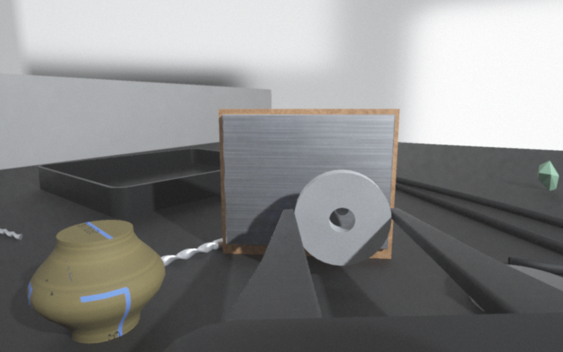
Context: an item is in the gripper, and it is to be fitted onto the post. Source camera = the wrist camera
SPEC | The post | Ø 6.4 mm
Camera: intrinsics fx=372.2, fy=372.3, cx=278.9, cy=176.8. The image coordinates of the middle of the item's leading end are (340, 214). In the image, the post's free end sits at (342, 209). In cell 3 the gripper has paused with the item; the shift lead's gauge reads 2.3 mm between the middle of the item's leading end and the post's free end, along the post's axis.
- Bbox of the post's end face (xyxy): [335, 202, 349, 215]
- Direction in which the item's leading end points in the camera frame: [0.09, -0.19, 0.98]
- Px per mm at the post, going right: 2.1
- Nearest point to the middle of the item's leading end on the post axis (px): (342, 210)
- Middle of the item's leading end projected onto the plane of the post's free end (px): (340, 213)

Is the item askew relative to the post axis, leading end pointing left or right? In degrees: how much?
0°

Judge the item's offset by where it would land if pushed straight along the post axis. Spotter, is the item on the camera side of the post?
No

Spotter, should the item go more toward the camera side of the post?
Yes
